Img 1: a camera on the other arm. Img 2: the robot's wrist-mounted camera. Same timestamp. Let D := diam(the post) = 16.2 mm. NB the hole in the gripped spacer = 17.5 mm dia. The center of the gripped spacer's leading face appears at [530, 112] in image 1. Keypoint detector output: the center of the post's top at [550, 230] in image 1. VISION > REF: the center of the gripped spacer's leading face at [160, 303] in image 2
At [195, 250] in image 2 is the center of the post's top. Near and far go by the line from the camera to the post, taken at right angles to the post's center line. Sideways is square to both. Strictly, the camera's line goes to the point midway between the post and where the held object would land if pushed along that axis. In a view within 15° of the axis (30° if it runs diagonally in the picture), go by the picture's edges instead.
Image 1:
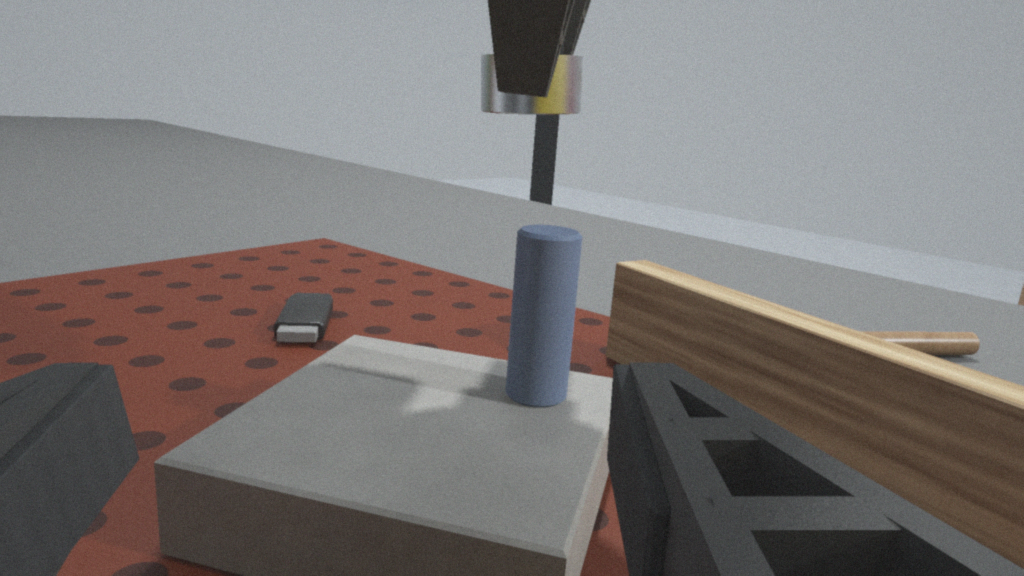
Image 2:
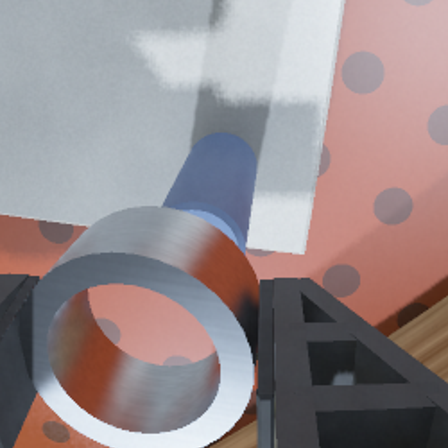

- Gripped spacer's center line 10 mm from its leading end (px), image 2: [137, 350]
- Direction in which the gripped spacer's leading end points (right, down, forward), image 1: [-0.02, 0.96, 0.29]
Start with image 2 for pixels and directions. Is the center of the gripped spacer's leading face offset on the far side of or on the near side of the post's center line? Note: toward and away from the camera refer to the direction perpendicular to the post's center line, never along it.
Near side
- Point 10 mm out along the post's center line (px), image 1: [553, 189]
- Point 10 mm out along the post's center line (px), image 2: [185, 280]
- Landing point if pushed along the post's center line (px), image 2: [194, 210]
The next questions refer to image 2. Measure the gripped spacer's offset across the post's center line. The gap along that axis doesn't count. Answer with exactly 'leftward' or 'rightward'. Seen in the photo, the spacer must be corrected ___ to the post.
rightward
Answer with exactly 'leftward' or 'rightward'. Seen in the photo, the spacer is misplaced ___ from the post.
leftward
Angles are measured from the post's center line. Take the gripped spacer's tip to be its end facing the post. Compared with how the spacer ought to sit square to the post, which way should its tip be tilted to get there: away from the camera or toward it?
Toward it
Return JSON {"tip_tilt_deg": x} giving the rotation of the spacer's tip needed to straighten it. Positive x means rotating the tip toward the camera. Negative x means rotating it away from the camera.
{"tip_tilt_deg": 2}
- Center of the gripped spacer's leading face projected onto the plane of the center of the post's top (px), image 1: [522, 227]
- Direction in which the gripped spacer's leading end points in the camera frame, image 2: [0.06, -0.34, 0.94]
